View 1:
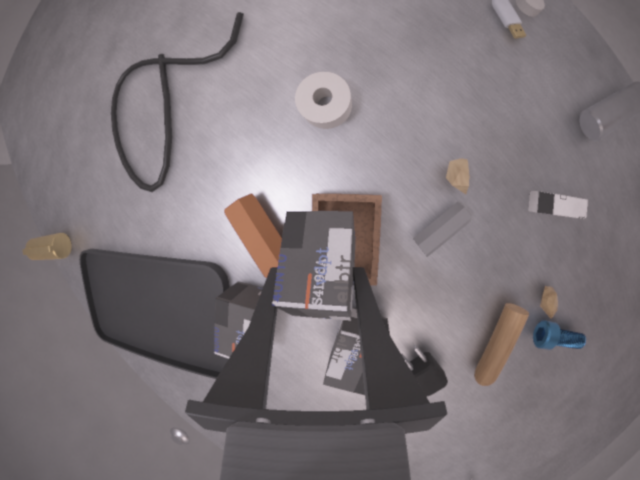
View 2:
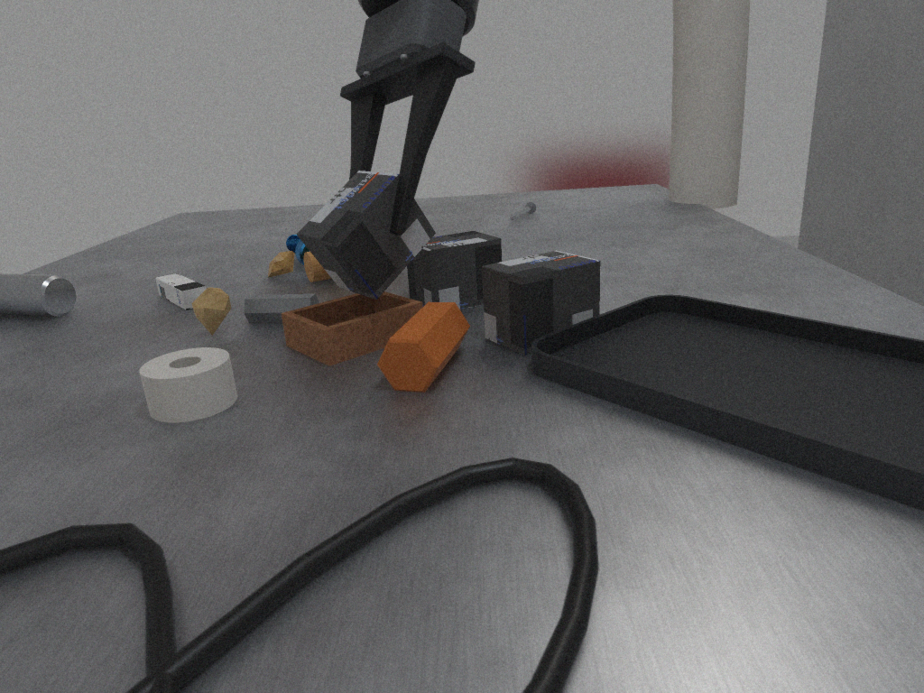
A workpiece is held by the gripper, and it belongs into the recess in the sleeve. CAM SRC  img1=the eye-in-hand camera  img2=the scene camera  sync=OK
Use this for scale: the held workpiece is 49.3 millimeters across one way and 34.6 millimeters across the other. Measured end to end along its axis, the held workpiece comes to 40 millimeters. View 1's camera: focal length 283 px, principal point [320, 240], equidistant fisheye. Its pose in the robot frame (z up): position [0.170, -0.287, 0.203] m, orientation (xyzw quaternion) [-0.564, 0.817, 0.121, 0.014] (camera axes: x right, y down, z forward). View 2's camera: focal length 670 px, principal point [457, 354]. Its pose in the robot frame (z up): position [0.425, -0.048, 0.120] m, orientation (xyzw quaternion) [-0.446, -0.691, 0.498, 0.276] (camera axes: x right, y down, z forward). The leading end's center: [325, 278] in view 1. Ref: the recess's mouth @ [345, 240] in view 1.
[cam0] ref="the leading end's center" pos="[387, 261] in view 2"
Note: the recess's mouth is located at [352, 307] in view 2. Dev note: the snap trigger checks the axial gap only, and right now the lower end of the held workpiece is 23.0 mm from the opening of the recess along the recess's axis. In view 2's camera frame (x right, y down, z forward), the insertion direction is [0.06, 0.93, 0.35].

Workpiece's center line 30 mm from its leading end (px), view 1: [317, 263]
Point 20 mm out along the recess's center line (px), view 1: [342, 246]
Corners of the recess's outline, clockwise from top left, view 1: [318, 200], [374, 202], [371, 279], [317, 276]
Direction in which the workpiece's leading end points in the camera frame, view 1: [0.15, 0.38, 0.91]
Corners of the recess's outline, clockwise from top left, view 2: [292, 312], [372, 291], [411, 302], [327, 326]
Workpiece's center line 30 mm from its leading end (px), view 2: [357, 218]
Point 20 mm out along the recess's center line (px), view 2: [347, 271]
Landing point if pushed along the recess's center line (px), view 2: [391, 302]
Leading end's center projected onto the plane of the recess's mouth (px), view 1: [329, 267]

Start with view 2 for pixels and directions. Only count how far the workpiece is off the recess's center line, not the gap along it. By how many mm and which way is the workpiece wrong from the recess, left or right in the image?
21.6 mm right

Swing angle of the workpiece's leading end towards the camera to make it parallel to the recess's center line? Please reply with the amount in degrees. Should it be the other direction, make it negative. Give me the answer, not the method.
20

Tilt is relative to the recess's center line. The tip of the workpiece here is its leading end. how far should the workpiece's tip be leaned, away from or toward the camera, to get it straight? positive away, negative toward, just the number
-20°

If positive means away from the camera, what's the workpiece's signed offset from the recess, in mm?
+1.9 mm

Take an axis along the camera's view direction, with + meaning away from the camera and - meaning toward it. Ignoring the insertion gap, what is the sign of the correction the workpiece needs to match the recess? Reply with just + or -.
-
